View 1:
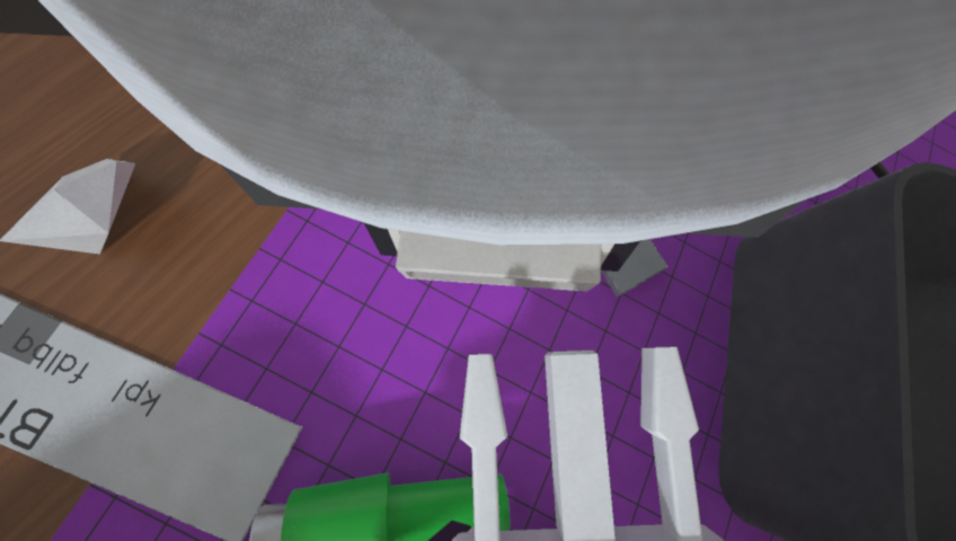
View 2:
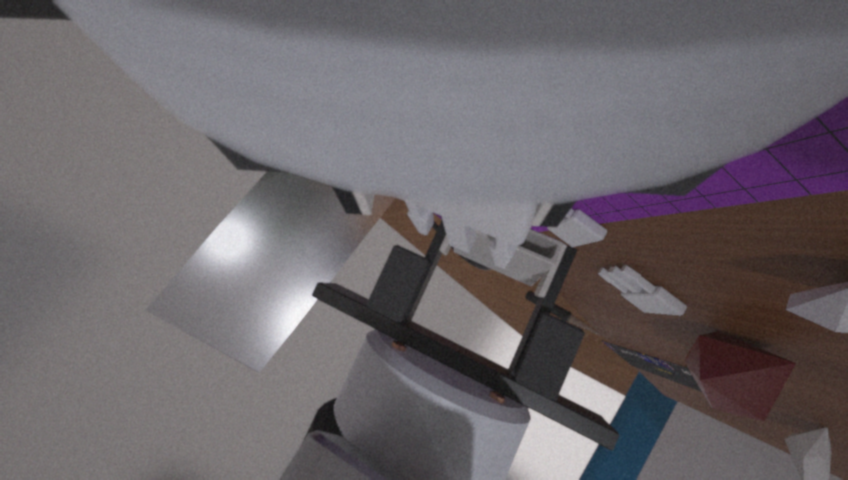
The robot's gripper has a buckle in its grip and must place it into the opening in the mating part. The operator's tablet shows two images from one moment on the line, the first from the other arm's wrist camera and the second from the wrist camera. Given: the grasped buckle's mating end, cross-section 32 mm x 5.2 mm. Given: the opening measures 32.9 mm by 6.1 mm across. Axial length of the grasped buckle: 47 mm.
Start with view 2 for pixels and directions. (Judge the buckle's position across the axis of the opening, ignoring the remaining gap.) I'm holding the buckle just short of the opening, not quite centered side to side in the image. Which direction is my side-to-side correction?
Rightward.

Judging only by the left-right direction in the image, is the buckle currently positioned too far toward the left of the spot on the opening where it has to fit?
Yes

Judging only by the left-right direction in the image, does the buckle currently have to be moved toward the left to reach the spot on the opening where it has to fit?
No

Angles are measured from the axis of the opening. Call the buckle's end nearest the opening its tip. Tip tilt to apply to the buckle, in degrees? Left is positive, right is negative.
+6.5°

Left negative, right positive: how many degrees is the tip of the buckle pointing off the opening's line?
6.5°

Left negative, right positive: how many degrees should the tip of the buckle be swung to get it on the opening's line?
-6.5°

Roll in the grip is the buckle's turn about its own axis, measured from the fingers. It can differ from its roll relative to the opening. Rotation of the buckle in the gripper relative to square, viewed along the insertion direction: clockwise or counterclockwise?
Clockwise

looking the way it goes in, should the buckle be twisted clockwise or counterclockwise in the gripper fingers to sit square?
counterclockwise

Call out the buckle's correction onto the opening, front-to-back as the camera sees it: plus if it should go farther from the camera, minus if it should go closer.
+12.2 mm

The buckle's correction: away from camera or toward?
Away from the camera.

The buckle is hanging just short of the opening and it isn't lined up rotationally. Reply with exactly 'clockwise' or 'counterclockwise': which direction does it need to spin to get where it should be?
counterclockwise
